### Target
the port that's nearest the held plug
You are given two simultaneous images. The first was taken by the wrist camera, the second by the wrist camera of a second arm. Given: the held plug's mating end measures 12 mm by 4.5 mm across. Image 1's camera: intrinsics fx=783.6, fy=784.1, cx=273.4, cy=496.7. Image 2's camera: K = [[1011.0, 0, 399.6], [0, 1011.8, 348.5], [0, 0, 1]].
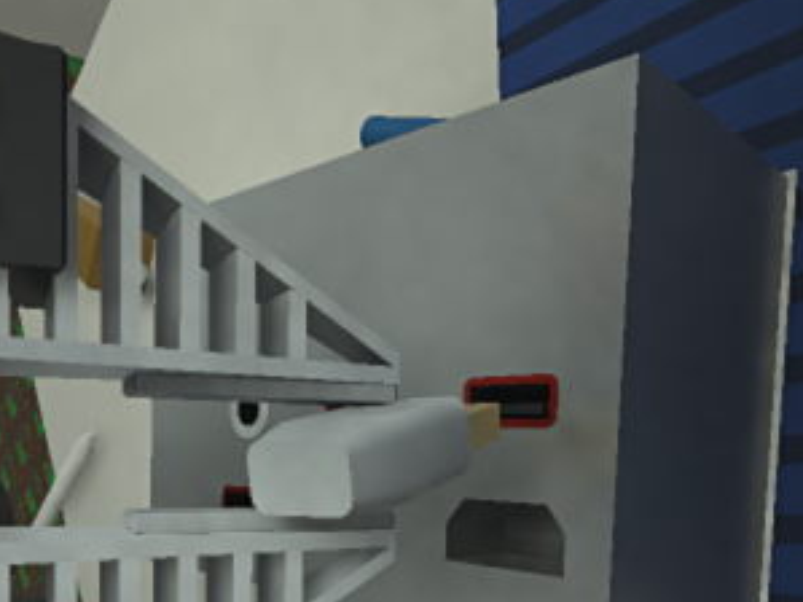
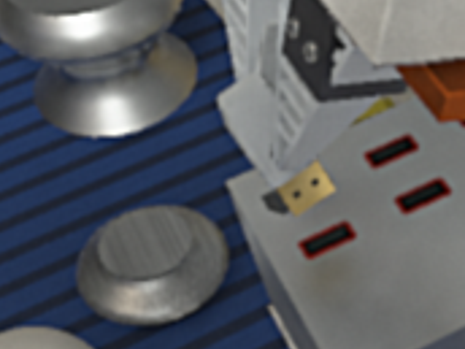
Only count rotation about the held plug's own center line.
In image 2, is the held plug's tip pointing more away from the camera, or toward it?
away
